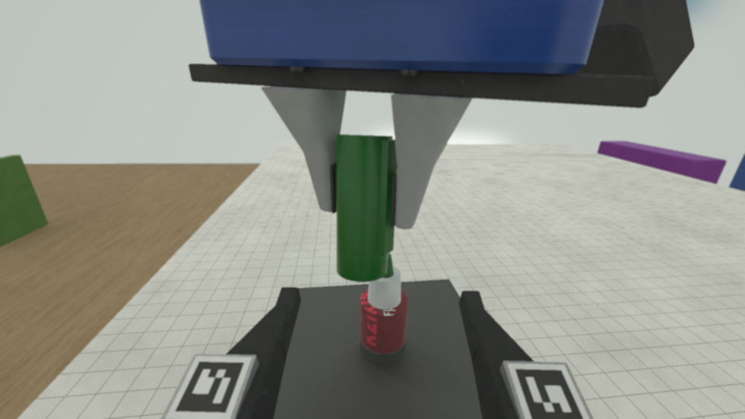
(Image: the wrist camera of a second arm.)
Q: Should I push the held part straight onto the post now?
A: No. Swing the held part's rear end 7.6° toward the camera, pivoting on its leading end. Shift the held part 9.6 mm right and 20.1 mm away from the camera. Then push it straight on.
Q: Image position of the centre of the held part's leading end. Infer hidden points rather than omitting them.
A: (362, 270)
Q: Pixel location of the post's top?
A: (386, 255)
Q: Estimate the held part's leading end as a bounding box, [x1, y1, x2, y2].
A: [336, 260, 387, 282]
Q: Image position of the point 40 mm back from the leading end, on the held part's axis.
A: (364, 164)
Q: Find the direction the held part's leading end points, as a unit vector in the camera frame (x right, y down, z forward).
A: [-0.03, 0.97, 0.25]
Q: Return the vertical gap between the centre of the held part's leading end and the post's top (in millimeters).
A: 4.5 mm
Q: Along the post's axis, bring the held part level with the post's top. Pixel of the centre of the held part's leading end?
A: (361, 280)
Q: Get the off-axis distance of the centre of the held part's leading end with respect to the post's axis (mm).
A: 22.3 mm
